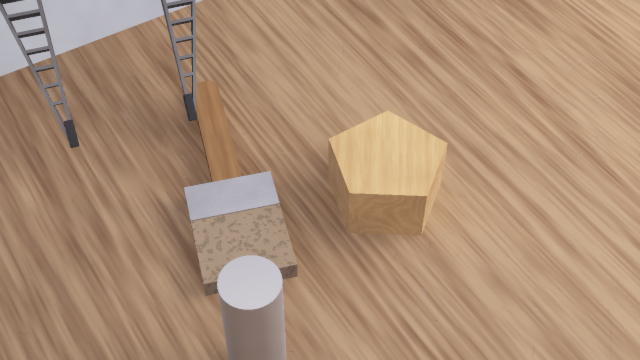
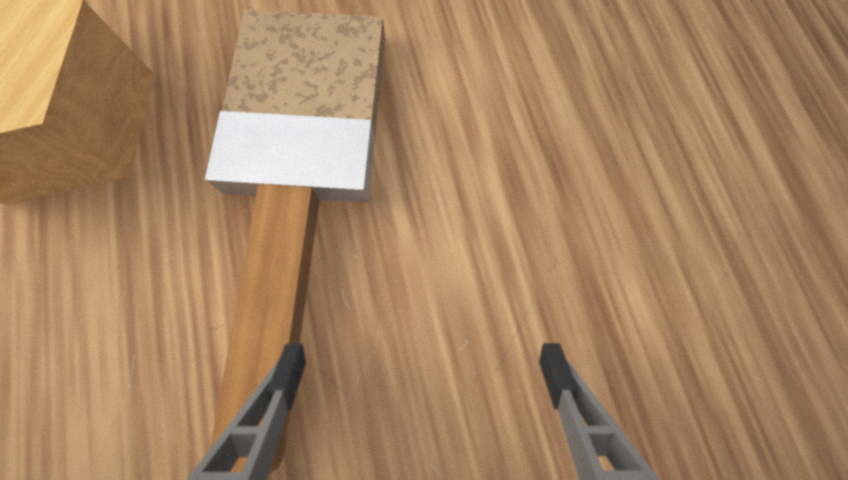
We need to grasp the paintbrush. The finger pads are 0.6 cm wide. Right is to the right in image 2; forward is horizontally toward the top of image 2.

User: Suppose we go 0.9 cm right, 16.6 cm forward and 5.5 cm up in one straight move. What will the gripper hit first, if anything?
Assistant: The solid steel cylinder
